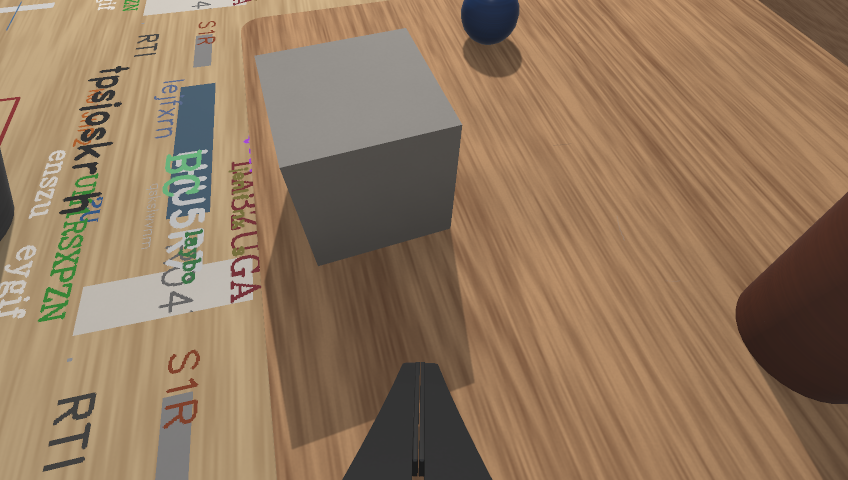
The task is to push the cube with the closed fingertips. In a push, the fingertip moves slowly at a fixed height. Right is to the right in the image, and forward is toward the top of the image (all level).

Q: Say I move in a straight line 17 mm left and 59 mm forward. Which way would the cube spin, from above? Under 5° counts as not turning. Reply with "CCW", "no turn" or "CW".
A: no turn
